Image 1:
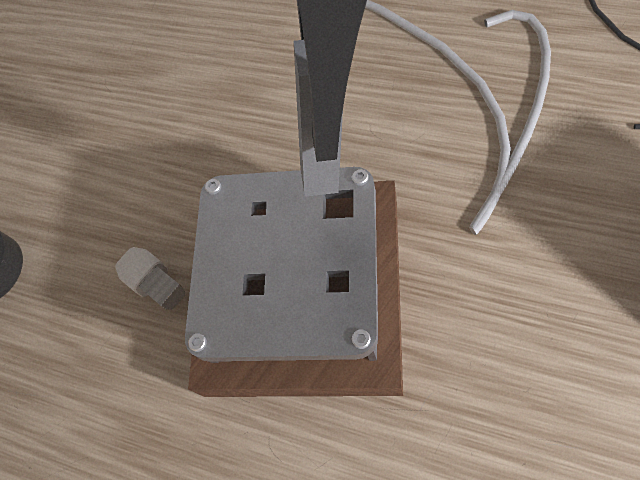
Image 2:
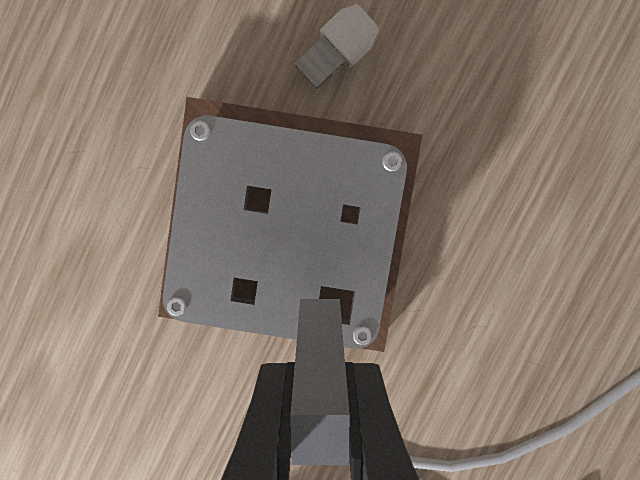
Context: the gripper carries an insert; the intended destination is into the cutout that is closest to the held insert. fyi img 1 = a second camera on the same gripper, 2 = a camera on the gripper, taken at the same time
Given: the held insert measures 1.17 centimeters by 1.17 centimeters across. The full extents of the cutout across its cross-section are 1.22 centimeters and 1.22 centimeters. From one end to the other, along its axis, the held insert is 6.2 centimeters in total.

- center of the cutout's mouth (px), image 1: (338, 204)
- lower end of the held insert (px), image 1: (319, 180)
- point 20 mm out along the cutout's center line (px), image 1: (330, 179)
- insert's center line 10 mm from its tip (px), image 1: (319, 164)
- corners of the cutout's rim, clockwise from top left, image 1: (323, 191), (353, 189), (353, 217), (322, 218)
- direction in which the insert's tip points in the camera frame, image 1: [0.00, 0.42, 0.91]
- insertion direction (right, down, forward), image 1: [0.16, 0.39, 0.91]
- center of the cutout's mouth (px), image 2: (335, 305)
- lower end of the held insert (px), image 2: (320, 317)
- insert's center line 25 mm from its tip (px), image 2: (320, 356)
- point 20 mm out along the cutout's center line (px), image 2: (336, 319)
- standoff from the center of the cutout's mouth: 30.3 mm
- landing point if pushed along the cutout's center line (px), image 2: (320, 296)
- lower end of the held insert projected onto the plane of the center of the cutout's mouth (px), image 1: (331, 217)
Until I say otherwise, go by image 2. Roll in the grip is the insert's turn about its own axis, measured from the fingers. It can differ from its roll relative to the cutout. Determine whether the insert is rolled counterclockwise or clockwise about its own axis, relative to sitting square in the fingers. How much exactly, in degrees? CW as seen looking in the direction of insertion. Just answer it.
0 degrees
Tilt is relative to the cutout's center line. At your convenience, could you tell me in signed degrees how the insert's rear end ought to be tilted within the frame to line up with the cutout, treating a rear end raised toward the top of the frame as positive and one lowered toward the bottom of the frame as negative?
+10°
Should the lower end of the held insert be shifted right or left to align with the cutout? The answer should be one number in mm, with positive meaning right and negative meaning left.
5.2
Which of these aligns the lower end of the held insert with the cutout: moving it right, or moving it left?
right
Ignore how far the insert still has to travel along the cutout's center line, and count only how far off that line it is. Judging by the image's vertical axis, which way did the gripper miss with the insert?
Up
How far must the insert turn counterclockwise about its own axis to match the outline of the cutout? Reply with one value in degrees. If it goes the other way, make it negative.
-9
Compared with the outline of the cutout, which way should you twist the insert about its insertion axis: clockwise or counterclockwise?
Twist it clockwise.
